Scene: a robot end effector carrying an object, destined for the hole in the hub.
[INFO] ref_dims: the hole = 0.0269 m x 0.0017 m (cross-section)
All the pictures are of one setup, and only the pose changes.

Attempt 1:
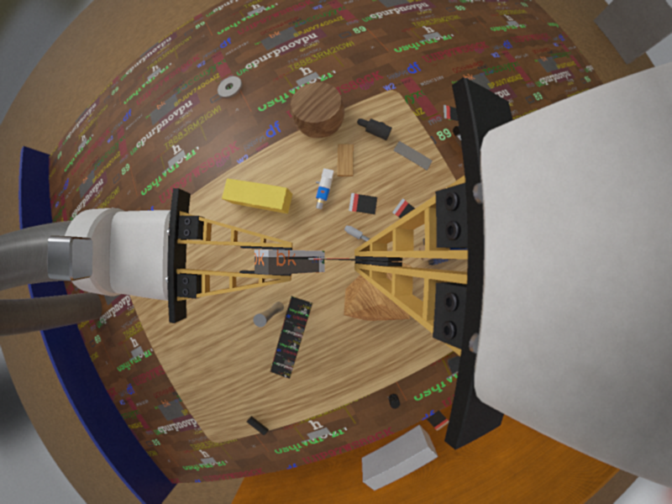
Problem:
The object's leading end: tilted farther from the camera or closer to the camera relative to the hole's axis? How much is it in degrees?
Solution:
0°
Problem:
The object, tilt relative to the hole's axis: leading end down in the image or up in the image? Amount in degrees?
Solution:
0°
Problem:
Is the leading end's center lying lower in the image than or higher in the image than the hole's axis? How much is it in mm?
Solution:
0 mm
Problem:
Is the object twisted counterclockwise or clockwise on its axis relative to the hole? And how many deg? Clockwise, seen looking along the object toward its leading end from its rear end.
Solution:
0°
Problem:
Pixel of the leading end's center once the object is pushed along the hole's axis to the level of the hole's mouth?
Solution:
(301, 258)

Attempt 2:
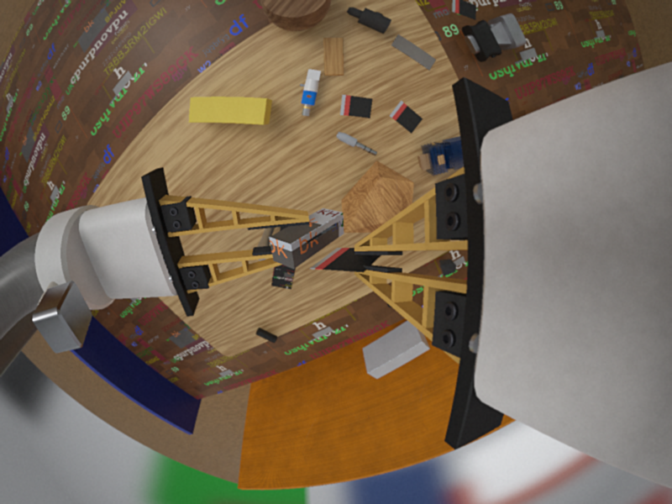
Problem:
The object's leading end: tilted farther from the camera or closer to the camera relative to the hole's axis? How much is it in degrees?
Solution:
13° farther
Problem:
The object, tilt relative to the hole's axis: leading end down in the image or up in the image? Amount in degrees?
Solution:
13° down
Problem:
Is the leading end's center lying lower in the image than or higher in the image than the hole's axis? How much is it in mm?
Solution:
13 mm lower
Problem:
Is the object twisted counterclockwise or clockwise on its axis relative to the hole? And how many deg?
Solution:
2° counterclockwise
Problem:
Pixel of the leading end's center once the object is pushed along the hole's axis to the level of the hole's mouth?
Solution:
(322, 257)

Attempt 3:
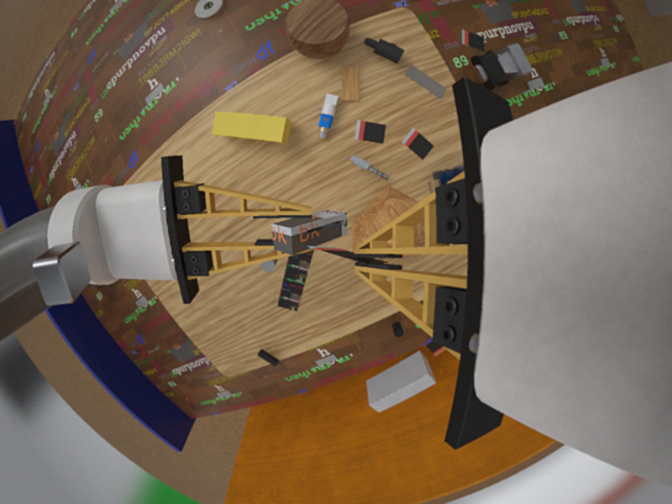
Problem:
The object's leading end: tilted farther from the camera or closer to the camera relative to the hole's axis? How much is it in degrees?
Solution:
2° closer
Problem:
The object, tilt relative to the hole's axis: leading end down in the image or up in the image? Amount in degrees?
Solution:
0°
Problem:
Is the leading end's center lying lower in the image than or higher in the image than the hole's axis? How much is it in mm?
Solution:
12 mm lower
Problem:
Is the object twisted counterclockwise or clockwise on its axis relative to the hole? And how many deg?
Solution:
17° clockwise
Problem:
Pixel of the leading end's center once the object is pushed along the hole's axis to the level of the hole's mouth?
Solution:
(320, 246)

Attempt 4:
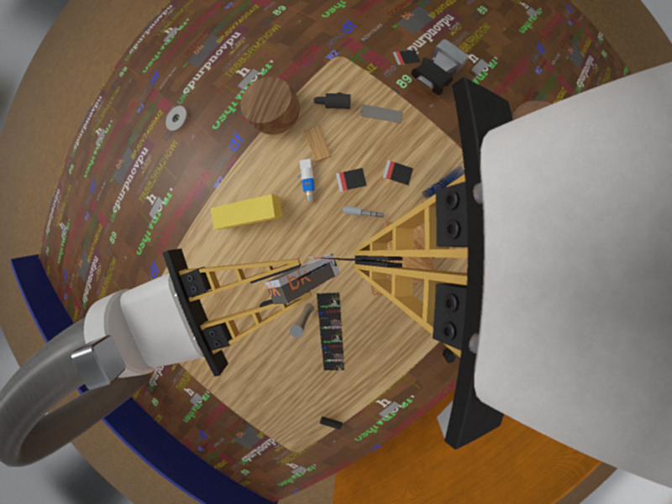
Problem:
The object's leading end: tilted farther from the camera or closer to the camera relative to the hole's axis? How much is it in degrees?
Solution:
3° closer
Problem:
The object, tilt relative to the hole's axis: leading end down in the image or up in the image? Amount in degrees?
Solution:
11° up
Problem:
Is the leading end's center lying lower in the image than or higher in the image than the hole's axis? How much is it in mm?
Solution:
6 mm higher
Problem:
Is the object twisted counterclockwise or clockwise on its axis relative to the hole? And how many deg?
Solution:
23° clockwise
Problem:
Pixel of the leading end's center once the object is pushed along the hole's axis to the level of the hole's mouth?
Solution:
(311, 262)

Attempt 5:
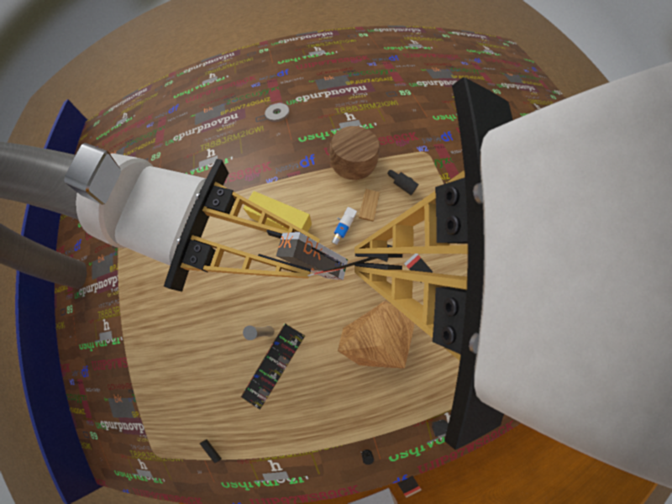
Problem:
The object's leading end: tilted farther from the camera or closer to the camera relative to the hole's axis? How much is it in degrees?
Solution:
10° closer
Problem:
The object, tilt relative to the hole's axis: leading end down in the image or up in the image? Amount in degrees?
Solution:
17° down
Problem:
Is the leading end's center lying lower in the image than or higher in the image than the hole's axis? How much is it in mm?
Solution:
11 mm lower
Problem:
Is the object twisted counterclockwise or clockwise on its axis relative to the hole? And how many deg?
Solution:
23° counterclockwise
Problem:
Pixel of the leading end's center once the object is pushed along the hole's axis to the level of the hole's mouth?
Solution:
(311, 272)
